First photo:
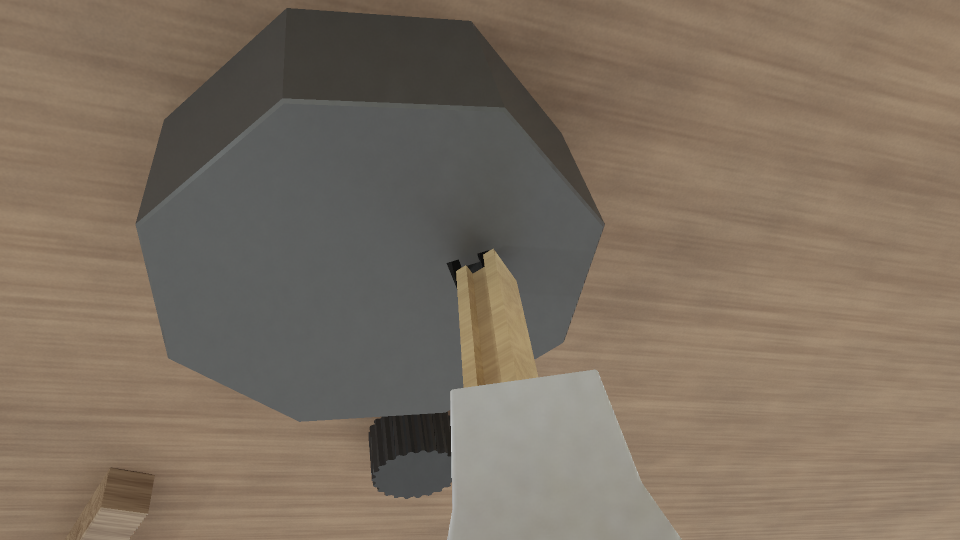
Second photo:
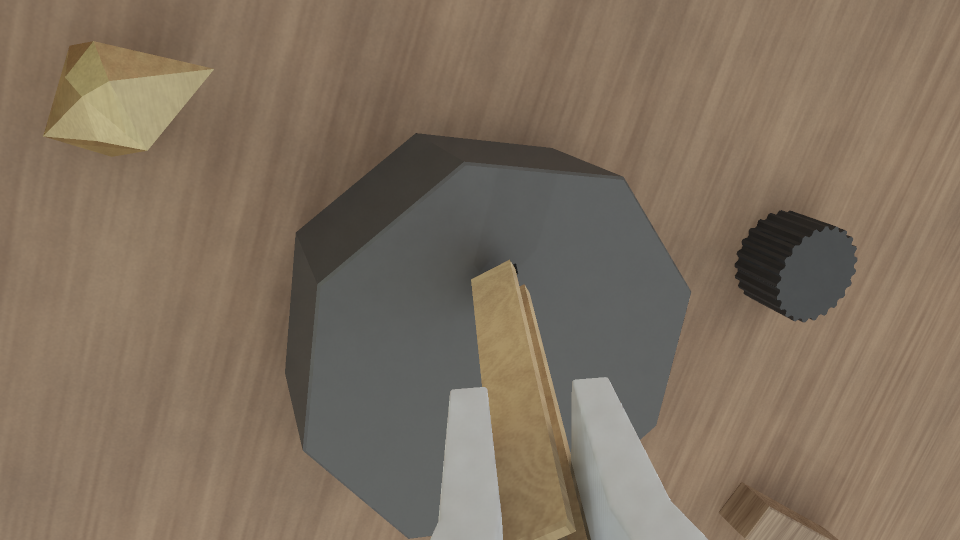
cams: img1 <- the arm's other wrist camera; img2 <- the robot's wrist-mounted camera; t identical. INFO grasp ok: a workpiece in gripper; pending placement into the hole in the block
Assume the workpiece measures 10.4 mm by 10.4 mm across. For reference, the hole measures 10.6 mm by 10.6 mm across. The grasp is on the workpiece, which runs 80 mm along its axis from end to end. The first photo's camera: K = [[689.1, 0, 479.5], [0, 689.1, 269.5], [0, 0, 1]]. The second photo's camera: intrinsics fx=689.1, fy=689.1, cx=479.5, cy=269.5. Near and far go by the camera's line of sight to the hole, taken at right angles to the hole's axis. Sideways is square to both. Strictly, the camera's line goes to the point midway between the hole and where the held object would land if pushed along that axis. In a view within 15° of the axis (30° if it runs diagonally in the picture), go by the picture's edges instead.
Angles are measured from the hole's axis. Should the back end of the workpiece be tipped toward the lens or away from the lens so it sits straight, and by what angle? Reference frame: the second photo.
Away from the lens, 7.4°
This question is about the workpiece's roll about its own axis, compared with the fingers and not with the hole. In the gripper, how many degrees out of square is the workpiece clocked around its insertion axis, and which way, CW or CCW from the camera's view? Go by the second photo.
25.6° CCW
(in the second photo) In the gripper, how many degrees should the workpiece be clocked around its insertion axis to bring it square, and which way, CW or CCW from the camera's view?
25.6° CW
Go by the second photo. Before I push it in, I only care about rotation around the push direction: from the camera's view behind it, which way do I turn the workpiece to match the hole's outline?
Clockwise
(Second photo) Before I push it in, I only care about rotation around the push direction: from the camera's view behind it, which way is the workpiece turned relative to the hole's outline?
Counterclockwise
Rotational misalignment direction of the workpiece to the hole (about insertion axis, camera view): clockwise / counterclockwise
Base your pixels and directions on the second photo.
counterclockwise
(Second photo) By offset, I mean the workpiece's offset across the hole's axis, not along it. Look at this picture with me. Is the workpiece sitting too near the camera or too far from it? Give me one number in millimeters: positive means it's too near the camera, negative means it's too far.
+3 mm
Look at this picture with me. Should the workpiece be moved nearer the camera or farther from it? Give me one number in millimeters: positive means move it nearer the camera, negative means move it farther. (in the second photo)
-3 mm
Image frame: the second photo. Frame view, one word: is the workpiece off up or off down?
up
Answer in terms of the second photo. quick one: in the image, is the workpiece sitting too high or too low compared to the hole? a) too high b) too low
a
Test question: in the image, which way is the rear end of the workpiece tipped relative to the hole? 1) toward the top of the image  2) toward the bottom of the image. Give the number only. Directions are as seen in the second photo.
2
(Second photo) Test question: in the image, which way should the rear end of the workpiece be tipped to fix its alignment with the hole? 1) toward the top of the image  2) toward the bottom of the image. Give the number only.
1
